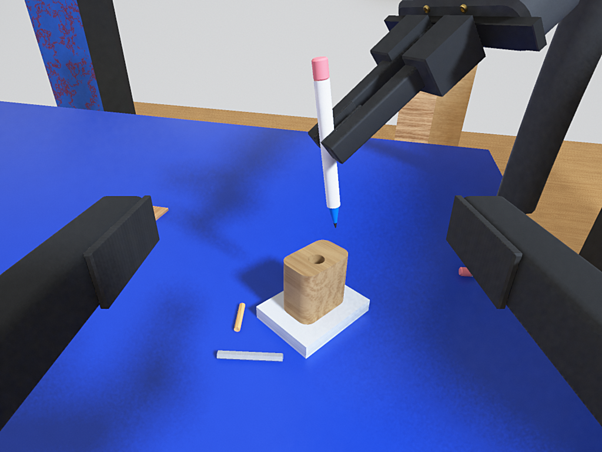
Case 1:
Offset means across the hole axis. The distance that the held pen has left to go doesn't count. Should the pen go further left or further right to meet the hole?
left
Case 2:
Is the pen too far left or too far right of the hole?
right
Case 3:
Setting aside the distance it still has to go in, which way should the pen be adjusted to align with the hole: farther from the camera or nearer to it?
Farther
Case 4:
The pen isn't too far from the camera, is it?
No, it isn't.
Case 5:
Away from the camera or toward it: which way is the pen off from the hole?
toward
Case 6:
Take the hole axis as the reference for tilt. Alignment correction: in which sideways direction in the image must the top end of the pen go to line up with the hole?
Right
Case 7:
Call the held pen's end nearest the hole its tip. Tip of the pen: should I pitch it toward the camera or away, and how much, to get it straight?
Toward, 4.5°
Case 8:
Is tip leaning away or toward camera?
away
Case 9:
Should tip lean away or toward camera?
toward
